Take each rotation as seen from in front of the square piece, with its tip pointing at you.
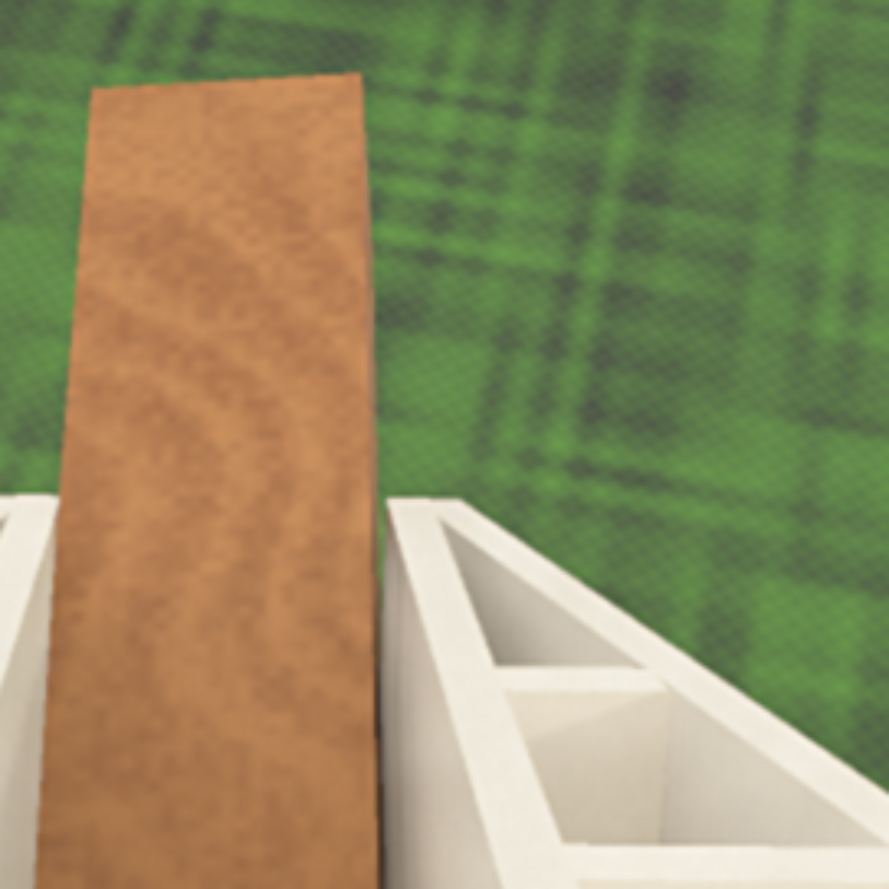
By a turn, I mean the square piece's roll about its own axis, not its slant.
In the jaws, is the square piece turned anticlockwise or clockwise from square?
clockwise
